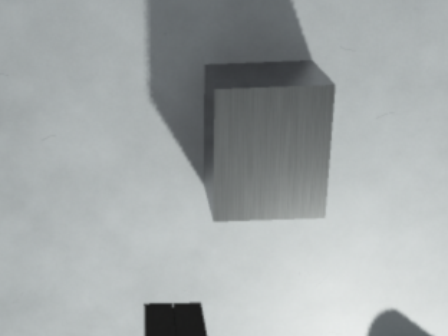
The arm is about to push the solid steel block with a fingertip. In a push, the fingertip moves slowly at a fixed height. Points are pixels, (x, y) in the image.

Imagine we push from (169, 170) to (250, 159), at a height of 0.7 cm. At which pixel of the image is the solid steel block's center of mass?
(263, 139)

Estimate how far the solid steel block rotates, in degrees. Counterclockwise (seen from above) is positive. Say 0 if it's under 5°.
31
